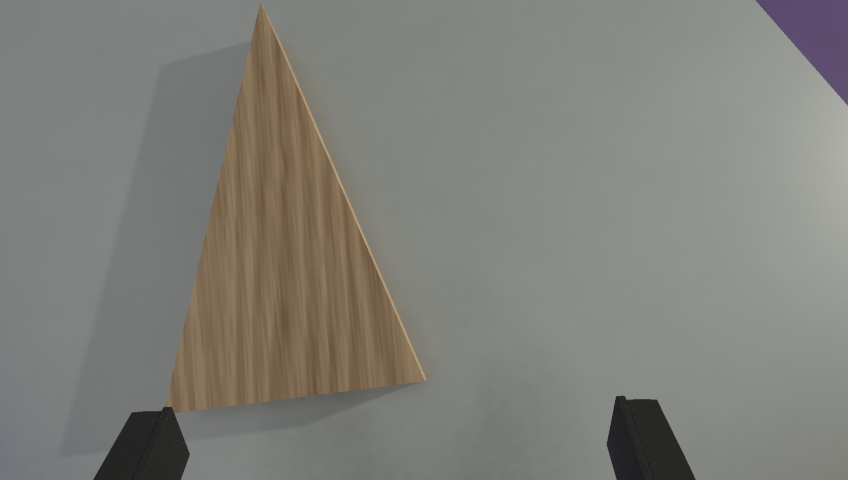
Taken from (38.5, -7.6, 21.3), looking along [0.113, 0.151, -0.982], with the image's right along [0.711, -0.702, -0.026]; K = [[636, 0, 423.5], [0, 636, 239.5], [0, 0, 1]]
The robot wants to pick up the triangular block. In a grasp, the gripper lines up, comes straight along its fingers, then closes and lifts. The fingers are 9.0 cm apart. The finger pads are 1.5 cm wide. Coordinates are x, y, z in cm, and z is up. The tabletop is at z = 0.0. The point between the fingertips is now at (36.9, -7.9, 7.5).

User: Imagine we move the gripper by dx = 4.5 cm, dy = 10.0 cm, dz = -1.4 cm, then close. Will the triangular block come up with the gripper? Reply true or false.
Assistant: false

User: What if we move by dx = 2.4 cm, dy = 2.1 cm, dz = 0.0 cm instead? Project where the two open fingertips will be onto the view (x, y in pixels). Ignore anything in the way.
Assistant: (202, 278) and (612, 266)

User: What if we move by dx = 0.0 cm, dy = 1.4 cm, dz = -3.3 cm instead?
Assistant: (197, 378) and (538, 369)

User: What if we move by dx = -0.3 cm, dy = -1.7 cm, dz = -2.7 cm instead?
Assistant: (260, 476) and (626, 468)

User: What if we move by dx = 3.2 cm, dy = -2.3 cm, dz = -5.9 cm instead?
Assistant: (387, 388) and (687, 381)

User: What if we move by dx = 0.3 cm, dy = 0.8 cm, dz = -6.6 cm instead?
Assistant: (256, 381) and (541, 373)

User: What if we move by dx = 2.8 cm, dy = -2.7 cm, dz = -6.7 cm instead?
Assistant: (388, 405) and (678, 398)
